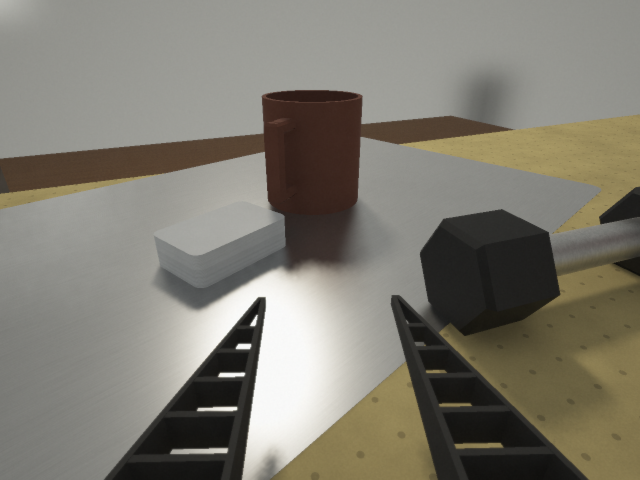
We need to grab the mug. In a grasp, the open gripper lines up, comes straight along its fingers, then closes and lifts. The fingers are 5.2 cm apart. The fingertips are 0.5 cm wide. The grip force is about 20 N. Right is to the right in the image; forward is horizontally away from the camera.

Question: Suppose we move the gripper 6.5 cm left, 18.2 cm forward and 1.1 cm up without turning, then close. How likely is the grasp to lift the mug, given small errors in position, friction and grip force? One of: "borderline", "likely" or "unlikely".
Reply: unlikely
